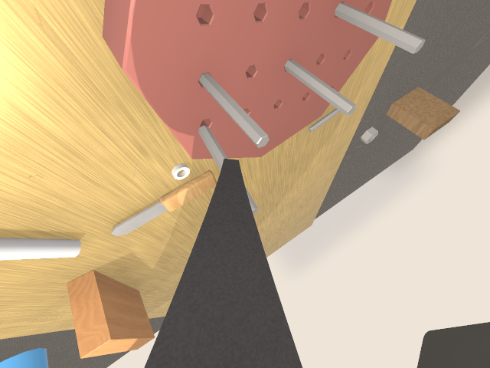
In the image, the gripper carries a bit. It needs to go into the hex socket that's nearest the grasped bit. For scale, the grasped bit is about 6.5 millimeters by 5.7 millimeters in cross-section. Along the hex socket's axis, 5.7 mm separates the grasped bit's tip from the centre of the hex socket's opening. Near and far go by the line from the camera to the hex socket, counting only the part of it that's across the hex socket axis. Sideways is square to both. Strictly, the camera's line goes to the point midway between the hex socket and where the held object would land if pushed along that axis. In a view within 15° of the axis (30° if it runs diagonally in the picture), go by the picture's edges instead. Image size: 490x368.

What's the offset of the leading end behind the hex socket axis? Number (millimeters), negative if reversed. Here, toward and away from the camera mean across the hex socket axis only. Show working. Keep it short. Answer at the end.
Leading end at (203, 129), hex socket at (206, 124)
Gap along the axis ≈ 5.7 mm
Pushed straight in, it lands at (198, 123)
Its miss has a component of 5.2 px toward the viewer
Scale that way ≈ 1.28 px/mm
Offset = 5.2 / 1.28 = 4.1 mm
=> -4.1
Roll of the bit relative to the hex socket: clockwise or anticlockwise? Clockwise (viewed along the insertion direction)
Anticlockwise
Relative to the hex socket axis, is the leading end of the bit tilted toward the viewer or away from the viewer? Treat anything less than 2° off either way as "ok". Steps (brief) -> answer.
If it were straight, the bit would be seen about 46° from end-on
It's seen about 47° from end-on
Its rear end leans 47 - 46 = 1° away from the viewer, so its leading end points toward the viewer
=> ok
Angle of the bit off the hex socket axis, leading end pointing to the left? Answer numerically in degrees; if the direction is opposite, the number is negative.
-5
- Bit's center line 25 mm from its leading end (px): (221, 160)
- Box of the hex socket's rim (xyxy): [201, 119, 211, 129]
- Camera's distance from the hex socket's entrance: 13.8 cm
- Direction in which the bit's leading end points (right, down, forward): [-0.47, -0.76, 0.44]
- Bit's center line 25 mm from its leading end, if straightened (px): (225, 158)
